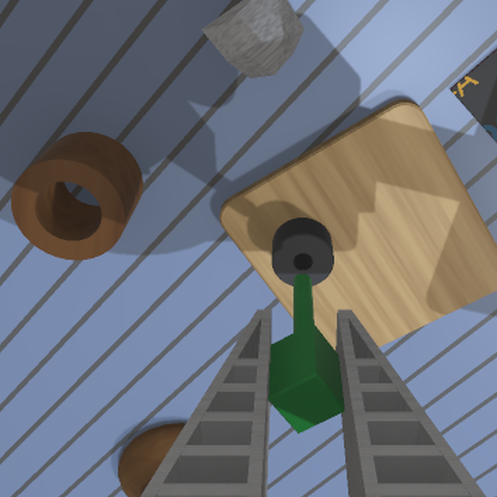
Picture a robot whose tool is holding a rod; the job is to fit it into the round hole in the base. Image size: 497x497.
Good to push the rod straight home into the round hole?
Yes. It's lined up and straight, so slide it straight in.

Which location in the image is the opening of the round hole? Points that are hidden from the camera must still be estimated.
[302, 261]

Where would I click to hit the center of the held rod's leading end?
[302, 280]

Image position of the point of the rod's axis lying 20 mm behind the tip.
[304, 327]

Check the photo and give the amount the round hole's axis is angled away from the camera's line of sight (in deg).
31

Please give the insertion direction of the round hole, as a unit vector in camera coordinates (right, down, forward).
[0.00, -0.43, 0.90]

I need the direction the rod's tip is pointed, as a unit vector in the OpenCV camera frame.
[0.00, -0.43, 0.90]

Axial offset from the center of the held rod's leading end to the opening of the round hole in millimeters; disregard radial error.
9.6 mm

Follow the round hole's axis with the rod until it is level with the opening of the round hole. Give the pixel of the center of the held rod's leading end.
[301, 261]

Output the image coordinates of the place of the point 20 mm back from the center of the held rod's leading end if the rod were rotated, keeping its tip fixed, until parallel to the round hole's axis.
[304, 327]

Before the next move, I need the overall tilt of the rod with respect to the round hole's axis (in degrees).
0
